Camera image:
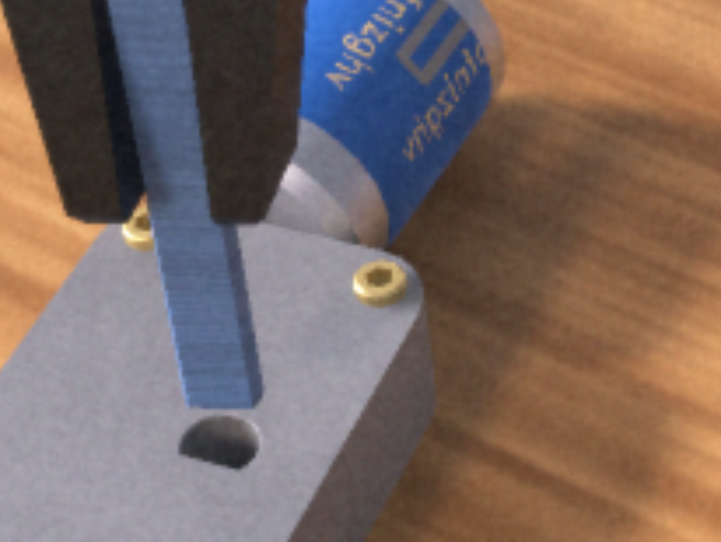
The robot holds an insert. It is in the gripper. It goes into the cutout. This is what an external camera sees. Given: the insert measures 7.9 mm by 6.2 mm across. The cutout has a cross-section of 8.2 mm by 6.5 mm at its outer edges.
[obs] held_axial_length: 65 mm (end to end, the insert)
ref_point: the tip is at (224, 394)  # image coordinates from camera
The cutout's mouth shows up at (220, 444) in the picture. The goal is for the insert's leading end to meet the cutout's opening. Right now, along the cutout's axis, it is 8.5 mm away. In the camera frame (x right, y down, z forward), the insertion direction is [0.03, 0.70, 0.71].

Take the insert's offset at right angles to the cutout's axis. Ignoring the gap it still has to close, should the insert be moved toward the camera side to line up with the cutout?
No
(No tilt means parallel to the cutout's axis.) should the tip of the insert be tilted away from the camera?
yes
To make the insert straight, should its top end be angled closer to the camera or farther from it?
It should be angled closer to the camera.
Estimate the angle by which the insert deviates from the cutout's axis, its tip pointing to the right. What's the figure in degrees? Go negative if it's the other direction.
-1
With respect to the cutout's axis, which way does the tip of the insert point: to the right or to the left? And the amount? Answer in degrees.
Left, 1 degree
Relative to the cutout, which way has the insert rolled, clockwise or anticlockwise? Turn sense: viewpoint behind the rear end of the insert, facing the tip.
Anticlockwise
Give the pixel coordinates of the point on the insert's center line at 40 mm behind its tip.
(167, 82)
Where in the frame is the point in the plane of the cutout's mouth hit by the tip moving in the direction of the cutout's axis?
(236, 450)
